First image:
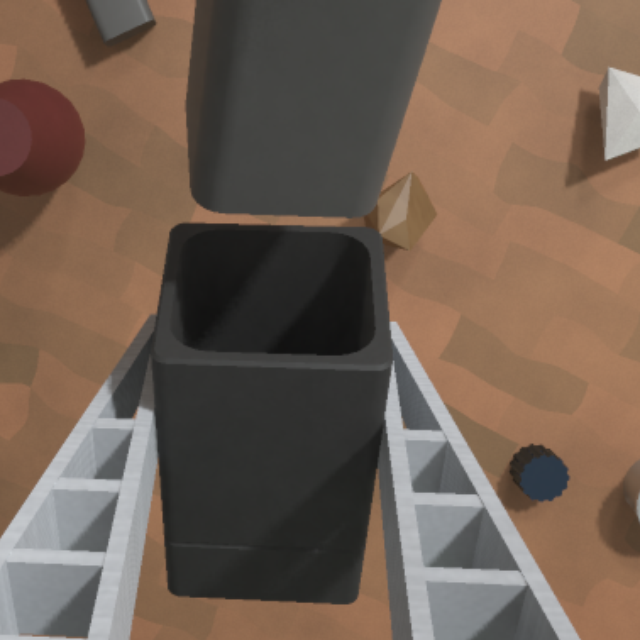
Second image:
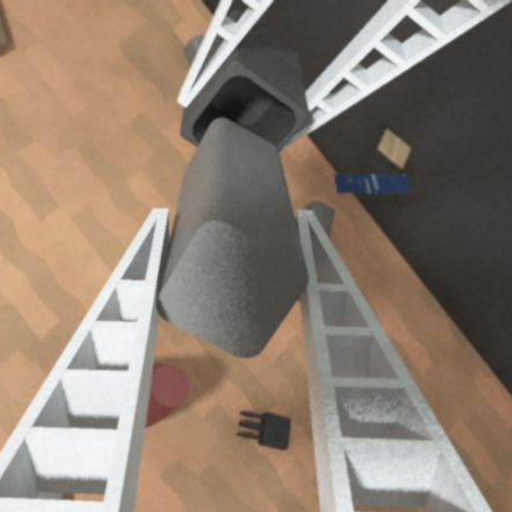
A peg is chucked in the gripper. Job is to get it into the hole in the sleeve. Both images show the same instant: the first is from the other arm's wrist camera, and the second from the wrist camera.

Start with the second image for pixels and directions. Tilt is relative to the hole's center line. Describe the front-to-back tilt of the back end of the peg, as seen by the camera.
Leaning toward the camera
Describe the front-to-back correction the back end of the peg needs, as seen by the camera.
Leaning away from the camera
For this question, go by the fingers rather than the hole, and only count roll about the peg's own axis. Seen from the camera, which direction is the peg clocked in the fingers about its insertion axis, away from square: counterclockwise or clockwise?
clockwise
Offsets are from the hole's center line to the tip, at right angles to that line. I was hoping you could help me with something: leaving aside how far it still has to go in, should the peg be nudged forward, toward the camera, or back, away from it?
forward
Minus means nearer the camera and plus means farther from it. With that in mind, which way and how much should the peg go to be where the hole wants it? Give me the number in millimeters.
-4 mm
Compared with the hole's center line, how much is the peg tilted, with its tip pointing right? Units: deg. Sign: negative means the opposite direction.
-1
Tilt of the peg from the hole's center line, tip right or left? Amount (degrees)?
left, 1°
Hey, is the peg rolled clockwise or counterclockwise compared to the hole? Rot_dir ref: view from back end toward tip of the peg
counterclockwise
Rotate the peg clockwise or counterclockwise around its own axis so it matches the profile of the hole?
clockwise
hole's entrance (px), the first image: (273, 288)
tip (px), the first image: (278, 149)
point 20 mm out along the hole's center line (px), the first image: (279, 119)
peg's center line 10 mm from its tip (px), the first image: (295, 67)
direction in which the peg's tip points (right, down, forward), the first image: [-0.10, 0.56, 0.82]
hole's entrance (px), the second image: (243, 125)
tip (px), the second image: (231, 165)
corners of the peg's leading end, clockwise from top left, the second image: (216, 113), (284, 150), (245, 215), (179, 180)
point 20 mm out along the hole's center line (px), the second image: (243, 163)
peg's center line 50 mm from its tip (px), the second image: (231, 243)
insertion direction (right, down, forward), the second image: [0.07, -0.61, 0.79]
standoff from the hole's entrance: 14 mm
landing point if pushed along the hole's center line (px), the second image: (231, 139)
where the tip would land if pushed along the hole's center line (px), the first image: (274, 260)
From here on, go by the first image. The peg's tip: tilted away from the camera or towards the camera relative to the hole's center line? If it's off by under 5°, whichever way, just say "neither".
away
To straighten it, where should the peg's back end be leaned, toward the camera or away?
It should be leaned away from the camera.
